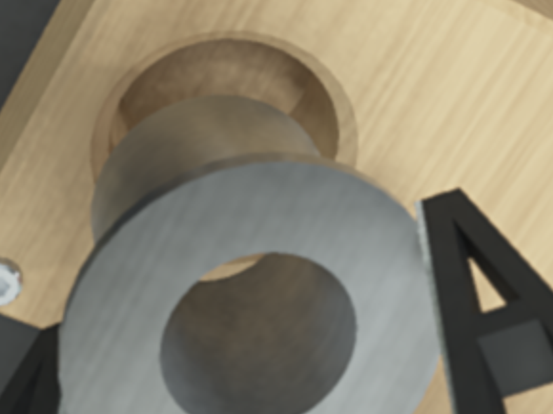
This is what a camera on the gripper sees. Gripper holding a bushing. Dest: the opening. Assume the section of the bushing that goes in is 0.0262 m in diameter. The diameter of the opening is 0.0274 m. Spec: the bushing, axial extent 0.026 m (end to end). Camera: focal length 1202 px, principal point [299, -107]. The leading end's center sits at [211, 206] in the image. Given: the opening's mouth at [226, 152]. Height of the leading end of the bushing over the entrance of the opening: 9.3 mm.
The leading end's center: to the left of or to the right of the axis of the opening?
left

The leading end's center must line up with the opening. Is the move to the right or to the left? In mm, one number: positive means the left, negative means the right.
-2.3

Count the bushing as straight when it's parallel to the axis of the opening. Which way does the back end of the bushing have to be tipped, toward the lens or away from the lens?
Away from the lens

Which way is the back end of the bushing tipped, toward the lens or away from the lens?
Toward the lens

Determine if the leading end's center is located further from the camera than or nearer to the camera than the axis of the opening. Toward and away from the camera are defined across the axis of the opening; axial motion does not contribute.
further

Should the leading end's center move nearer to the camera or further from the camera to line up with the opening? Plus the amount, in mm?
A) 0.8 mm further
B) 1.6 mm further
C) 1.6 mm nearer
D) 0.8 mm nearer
D

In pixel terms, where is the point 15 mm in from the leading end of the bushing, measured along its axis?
[237, 279]

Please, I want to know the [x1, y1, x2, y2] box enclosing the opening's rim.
[108, 46, 340, 251]

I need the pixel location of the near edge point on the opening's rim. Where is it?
[215, 47]

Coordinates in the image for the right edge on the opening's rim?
[341, 137]

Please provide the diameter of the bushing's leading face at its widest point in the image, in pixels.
242 px

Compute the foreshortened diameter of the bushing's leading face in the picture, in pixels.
210 px

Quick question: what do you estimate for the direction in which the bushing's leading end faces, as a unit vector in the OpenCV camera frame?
[-0.24, -0.24, 0.94]

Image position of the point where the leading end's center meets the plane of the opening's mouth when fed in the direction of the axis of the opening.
[206, 160]
